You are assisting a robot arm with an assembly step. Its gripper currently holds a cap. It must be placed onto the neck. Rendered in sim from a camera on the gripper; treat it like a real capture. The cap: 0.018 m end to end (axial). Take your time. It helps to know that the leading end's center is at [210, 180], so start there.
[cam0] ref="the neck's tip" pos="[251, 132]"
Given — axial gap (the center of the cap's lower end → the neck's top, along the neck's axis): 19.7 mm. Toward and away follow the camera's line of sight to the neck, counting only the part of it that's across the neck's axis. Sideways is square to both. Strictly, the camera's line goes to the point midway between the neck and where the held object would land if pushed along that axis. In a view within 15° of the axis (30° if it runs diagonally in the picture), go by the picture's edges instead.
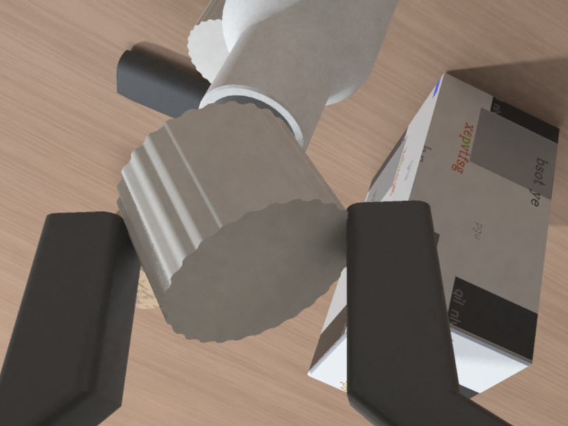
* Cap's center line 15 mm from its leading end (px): [255, 261]
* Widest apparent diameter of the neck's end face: 116 px
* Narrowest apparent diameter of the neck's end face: 76 px
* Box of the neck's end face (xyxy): [197, 86, 305, 173]
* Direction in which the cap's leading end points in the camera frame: [-0.45, -0.72, 0.53]
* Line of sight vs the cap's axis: 48°
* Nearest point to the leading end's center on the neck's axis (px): [205, 223]
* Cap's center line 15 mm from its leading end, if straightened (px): [163, 269]

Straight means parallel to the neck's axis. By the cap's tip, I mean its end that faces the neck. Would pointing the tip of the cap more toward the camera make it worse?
No

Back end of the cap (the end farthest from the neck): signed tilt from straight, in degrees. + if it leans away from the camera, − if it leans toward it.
-22°

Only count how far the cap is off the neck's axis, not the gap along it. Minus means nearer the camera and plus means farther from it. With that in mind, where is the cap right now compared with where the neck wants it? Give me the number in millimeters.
-10.1 mm

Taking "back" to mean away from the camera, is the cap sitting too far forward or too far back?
too far forward

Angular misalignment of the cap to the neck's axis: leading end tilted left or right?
Left

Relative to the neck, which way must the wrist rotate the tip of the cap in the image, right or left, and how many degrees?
Right, 39 degrees
